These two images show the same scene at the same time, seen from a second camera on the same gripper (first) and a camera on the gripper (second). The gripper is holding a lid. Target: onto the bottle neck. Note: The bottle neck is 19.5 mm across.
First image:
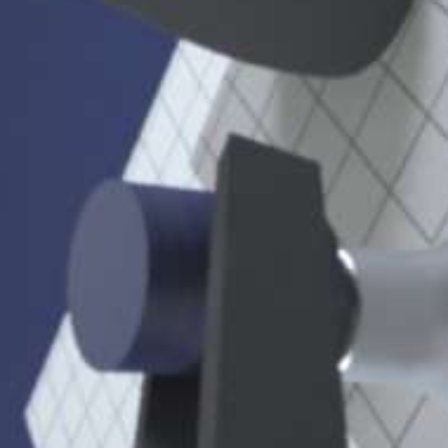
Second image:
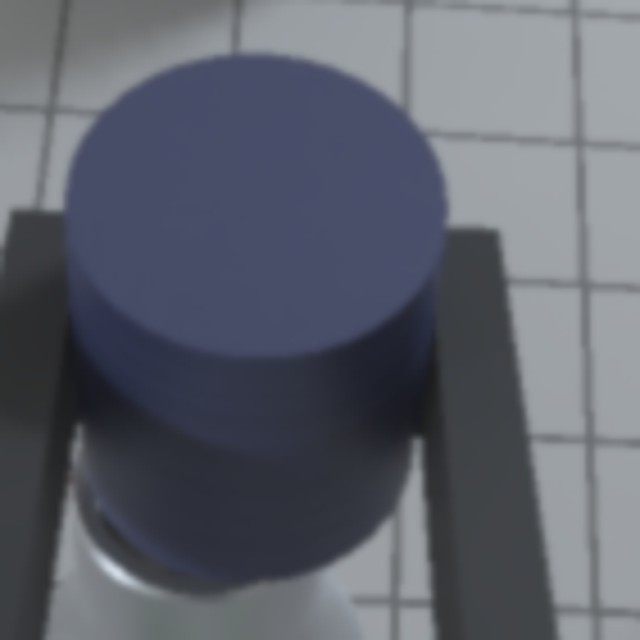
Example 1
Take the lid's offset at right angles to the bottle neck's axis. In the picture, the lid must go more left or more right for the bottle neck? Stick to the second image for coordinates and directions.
More left
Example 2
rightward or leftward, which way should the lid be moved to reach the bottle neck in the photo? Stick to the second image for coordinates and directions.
leftward
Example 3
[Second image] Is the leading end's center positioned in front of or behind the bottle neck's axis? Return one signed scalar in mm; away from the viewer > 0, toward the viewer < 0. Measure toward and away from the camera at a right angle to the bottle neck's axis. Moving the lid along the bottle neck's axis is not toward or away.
1
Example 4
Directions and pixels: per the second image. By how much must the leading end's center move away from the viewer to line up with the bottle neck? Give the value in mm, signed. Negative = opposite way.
-1
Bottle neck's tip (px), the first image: (319, 312)
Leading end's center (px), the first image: (294, 288)
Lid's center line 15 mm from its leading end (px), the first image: (198, 282)
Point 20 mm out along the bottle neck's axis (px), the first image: (193, 305)
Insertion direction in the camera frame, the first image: [0.83, 0.07, 0.56]
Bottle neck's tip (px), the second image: (201, 483)
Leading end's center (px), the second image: (249, 438)
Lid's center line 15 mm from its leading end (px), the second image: (253, 318)
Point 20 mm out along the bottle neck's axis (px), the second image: (202, 328)
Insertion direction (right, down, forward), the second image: [-0.09, 0.58, 0.81]
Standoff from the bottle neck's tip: 5 mm
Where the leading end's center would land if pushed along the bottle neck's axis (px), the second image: (247, 477)
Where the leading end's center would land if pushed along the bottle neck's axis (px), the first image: (326, 290)
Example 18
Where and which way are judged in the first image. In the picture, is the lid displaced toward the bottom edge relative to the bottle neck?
No
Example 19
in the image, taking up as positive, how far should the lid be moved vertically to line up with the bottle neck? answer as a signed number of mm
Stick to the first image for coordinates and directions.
-3 mm
